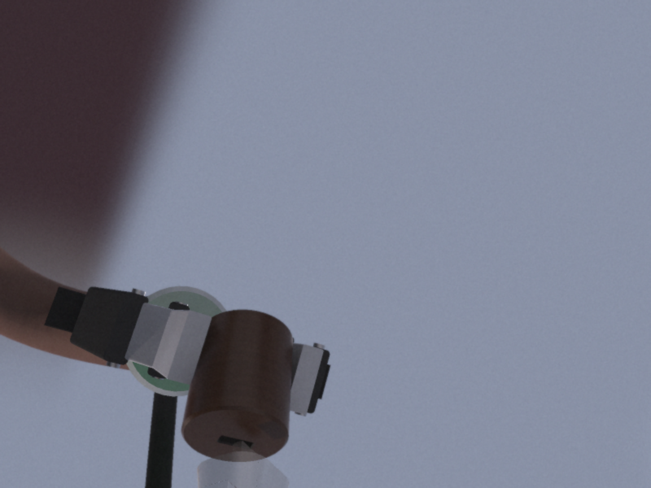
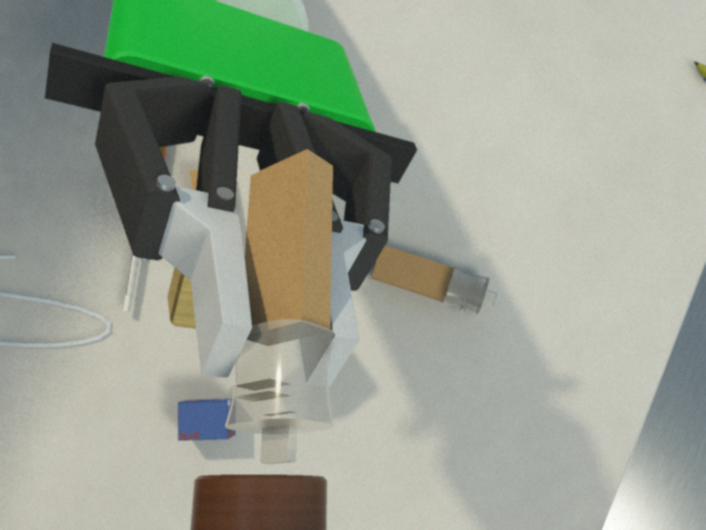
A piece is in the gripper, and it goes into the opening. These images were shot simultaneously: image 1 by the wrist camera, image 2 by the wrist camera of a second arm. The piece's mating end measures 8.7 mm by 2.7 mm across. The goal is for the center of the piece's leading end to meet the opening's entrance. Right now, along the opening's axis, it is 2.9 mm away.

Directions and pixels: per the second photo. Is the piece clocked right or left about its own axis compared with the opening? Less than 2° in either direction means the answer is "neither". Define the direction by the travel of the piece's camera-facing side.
left

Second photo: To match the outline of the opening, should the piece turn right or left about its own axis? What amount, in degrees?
38° right

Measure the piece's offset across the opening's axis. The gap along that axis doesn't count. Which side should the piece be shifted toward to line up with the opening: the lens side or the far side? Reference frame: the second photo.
the lens side

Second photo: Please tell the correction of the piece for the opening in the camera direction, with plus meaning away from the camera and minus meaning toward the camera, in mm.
-2.8 mm

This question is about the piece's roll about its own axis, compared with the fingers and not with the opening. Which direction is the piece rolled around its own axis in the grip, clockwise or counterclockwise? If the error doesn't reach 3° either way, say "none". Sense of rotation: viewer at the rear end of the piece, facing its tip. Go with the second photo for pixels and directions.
counterclockwise

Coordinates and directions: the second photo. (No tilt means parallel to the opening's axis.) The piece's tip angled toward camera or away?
toward
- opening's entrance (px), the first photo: [236, 442]
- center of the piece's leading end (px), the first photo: [246, 449]
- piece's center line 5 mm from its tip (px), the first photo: [244, 466]
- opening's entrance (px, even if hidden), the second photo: [265, 476]
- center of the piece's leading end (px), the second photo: [277, 462]
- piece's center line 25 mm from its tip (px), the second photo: [282, 353]
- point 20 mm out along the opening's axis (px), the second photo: [270, 383]
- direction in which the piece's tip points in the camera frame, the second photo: [0.00, 0.92, -0.39]
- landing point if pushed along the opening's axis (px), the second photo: [277, 476]
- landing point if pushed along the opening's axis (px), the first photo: [247, 439]
